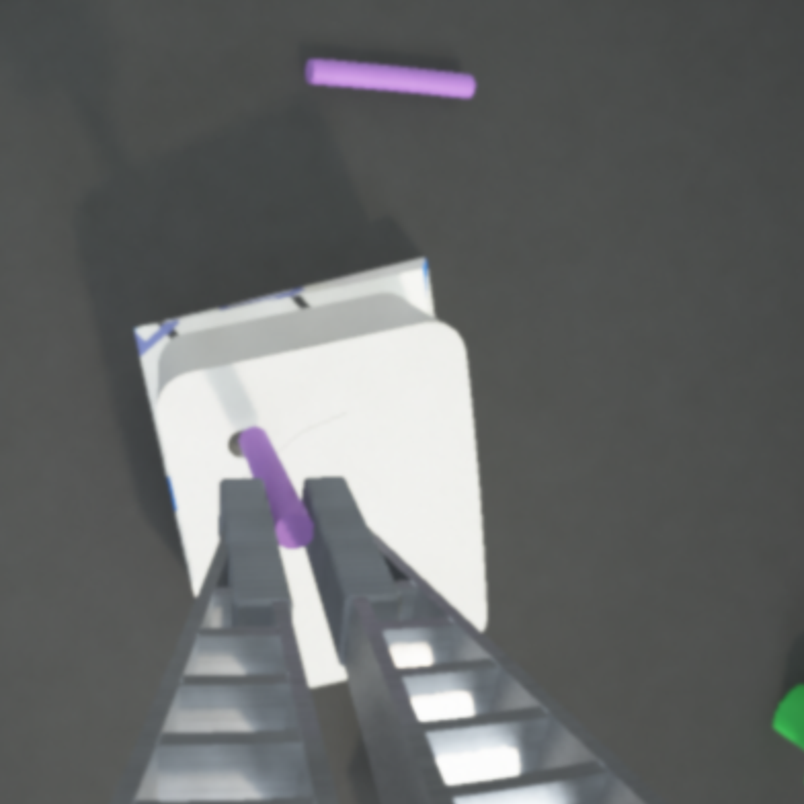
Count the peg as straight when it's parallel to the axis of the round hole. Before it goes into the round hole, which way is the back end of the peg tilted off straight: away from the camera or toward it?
The back end is tilted 2° toward the camera.
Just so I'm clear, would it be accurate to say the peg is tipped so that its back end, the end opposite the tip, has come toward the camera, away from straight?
Yes
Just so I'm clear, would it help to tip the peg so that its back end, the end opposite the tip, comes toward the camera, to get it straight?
No
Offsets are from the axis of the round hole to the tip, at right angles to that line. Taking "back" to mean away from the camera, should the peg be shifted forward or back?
back
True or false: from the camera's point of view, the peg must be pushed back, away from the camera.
True
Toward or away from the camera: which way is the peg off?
Toward the camera
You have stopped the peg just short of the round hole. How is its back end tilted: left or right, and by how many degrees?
Right, 2°
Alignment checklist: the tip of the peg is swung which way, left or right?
left
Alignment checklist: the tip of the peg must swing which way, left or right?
right
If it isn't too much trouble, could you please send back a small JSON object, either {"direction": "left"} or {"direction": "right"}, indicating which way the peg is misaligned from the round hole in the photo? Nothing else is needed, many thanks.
{"direction": "right"}
